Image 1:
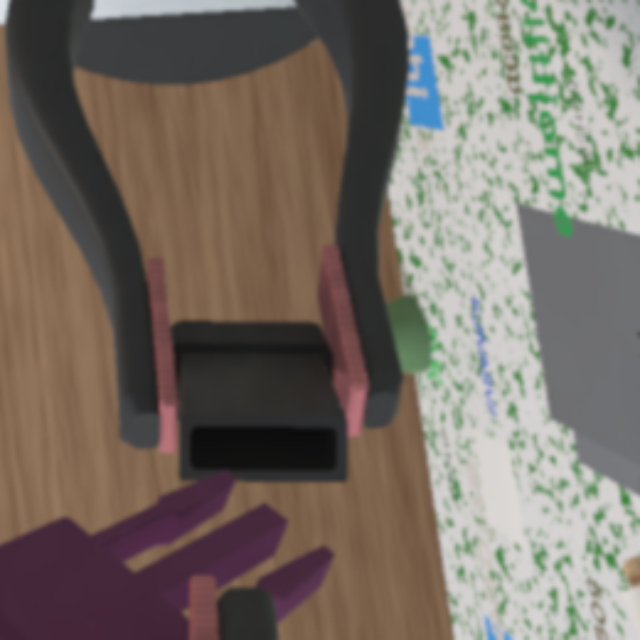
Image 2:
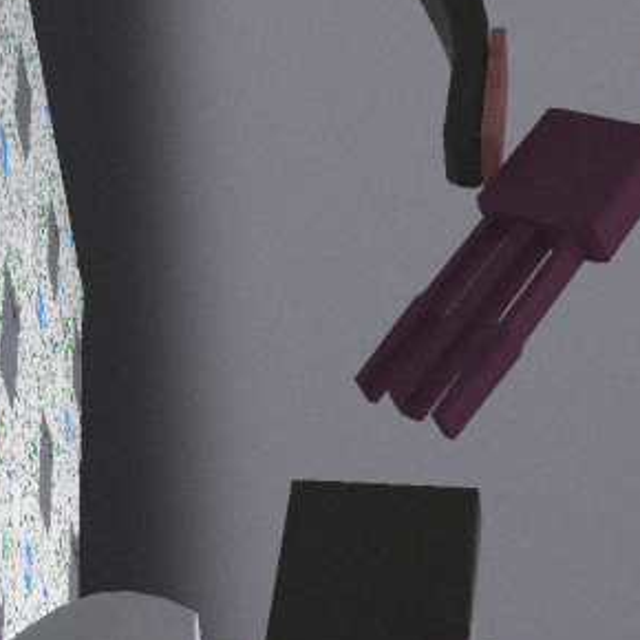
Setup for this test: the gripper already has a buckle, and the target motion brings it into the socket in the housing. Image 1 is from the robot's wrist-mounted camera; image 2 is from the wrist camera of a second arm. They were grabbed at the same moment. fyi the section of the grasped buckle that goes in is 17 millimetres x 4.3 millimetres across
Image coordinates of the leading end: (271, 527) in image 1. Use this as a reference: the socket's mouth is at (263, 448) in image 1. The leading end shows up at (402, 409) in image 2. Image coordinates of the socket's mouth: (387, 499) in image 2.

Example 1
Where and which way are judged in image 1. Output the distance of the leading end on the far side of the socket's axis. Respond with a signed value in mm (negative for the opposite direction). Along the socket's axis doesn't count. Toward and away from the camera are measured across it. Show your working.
Image 1: leading end at (271, 527), socket at (263, 448)
Image 2: leading end at (402, 409), socket at (387, 499)
Let g be the gap along the axis, d the offset away from image 1's camera, and s the offset to the right in image 1
s ≈ -0.8 mm
In image 1 it looks 8.0 mm out along the axis: 0.29 g + 0.96 d + 0.01 s = 8.0
In image 2 it looks 9.8 mm out along the axis: 0.92 g - 0.39 d + 0.02 s = 9.8
Solving: g = 12.6 mm, d = 4.5 mm
=> 4.5
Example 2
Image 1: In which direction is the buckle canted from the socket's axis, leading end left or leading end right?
Right
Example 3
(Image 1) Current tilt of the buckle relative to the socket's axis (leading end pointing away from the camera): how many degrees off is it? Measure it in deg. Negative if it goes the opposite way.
10
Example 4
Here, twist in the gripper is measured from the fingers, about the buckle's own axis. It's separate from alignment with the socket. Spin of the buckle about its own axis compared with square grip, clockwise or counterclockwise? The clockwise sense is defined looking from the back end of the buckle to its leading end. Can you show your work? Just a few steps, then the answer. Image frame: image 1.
Across its leading end, its midline runs from (218, 486) to (327, 571)
Square in the fingers, that would run from (212, 515) to (333, 540)
So it's rolled about 25° clockwise
=> Clockwise
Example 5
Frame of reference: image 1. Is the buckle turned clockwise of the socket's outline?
Yes.
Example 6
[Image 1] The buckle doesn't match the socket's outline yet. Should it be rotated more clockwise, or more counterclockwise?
It should be rotated more counterclockwise.
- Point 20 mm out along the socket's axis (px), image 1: (275, 507)
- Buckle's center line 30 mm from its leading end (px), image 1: (121, 613)
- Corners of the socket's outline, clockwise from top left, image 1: (190, 425), (337, 426), (337, 471), (189, 470)
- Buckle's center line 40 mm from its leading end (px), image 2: (584, 170)
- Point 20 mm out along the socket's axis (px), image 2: (406, 331)
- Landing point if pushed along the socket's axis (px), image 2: (390, 516)
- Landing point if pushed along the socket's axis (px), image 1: (264, 488)
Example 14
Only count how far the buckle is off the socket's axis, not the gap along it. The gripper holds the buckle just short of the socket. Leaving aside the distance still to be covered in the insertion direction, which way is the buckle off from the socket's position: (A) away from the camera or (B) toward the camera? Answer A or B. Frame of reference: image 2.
A
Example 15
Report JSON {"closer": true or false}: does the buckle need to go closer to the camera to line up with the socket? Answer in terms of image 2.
{"closer": true}
